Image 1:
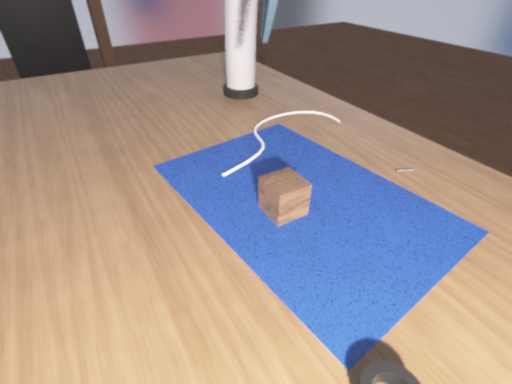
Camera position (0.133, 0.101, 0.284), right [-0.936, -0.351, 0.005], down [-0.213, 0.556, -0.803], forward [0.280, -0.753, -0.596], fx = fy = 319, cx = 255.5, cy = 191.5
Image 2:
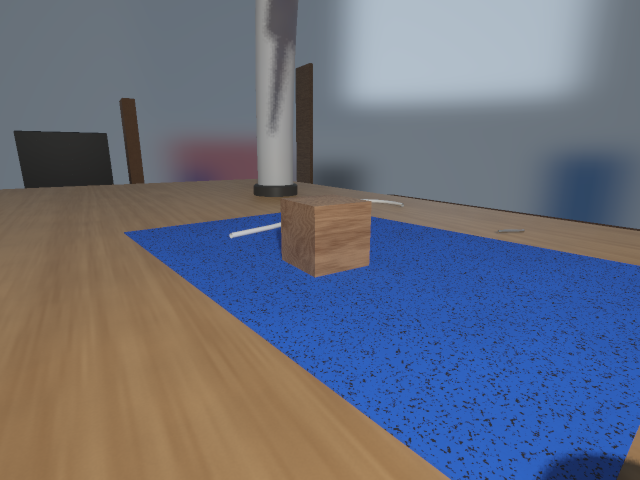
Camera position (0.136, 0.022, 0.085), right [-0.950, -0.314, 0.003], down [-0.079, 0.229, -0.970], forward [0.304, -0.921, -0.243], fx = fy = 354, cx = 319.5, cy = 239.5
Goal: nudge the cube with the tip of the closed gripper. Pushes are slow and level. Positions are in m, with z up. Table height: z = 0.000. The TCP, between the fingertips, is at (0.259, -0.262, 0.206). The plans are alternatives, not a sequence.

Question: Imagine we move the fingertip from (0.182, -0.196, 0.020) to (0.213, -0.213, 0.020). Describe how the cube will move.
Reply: It slides, and turns clockwise by about 15° (seen from above).

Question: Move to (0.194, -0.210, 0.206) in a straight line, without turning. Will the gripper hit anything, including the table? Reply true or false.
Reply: false

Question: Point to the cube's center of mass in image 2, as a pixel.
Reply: (324, 231)

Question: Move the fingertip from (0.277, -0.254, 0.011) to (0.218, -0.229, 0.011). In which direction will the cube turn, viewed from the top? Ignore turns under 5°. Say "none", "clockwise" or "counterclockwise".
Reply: counterclockwise

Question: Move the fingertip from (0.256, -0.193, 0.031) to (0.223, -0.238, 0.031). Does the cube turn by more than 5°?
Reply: Yes.

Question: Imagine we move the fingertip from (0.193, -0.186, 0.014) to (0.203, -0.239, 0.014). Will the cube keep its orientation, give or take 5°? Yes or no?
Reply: No

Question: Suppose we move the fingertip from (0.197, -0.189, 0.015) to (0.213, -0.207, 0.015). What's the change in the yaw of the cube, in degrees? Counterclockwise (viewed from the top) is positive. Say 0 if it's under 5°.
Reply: -16

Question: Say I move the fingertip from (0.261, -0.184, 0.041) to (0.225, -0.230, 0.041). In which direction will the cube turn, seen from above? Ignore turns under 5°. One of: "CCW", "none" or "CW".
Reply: CW

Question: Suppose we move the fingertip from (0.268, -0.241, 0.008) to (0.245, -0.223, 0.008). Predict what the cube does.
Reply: It slides, and turns counterclockwise by about 35° (seen from above).

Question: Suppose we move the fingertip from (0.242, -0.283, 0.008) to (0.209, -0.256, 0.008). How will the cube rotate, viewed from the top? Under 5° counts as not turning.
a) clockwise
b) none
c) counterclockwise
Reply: a
